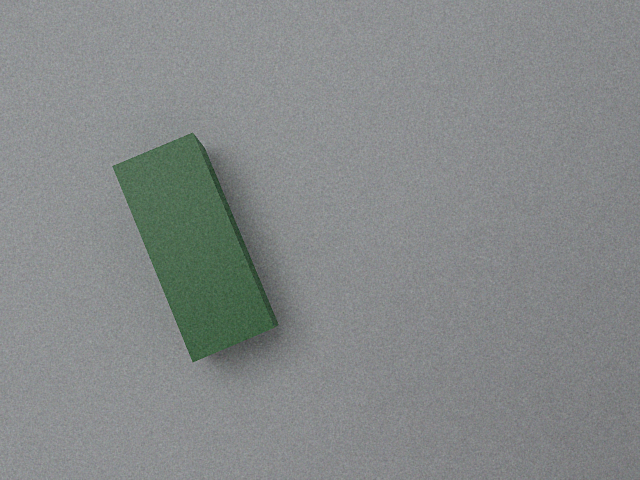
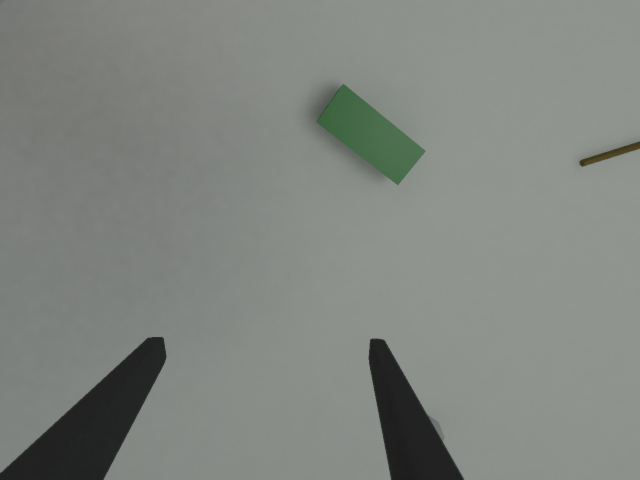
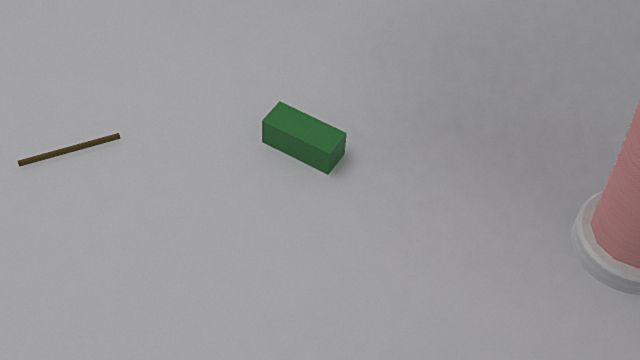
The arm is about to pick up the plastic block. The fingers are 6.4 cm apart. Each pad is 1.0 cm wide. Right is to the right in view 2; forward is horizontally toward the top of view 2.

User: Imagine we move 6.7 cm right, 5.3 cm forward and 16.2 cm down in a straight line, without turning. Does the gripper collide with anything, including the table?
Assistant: Yes
